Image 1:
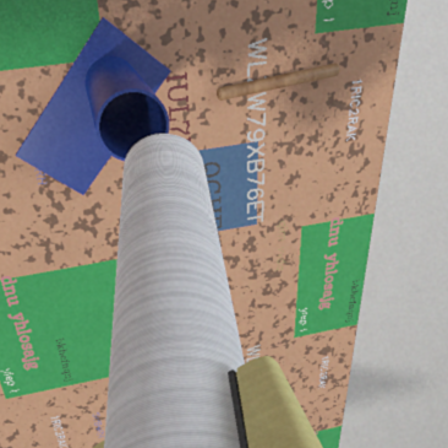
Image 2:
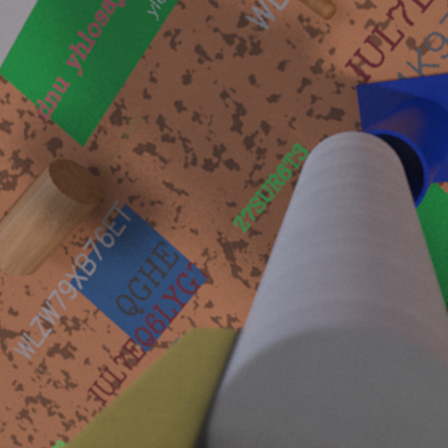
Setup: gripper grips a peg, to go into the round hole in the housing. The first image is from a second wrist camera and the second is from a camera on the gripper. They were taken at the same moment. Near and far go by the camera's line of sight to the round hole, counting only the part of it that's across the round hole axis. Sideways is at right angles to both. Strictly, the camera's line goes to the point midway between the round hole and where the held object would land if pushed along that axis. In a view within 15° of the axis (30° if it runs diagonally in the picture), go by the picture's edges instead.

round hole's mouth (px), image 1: [133, 126]
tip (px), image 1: [163, 170]
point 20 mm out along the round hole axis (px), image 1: [140, 141]
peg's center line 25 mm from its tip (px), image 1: [166, 212]
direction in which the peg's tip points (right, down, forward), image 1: [-0.04, -0.61, 0.79]
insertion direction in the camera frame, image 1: [-0.20, -0.47, 0.86]
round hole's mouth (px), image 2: [381, 176]
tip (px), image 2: [352, 183]
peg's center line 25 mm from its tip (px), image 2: [352, 208]
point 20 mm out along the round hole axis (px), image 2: [368, 191]
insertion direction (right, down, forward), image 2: [0.25, -0.26, 0.93]
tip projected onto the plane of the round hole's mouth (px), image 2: [380, 155]
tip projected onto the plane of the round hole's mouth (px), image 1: [145, 137]
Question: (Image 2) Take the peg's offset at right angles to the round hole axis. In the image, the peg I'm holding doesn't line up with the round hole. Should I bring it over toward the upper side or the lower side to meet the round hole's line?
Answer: lower
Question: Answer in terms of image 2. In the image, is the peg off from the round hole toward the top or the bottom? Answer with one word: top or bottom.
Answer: top
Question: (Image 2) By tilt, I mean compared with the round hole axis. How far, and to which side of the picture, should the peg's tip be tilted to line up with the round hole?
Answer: 13° to the right
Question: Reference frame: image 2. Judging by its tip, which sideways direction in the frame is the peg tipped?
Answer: Left
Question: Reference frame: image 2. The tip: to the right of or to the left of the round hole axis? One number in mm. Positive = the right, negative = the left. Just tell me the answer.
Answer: 0
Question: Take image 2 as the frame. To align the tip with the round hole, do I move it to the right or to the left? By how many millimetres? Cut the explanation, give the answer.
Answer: 0 mm
